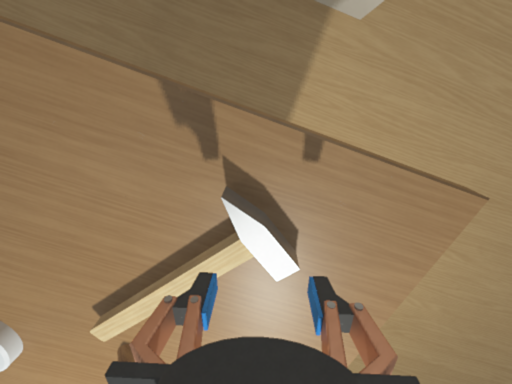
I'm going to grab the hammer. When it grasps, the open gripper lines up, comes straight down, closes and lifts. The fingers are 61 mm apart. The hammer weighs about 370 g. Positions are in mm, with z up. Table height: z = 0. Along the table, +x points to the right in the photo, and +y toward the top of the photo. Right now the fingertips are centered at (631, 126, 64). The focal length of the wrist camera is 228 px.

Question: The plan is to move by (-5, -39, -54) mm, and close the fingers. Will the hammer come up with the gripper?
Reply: No
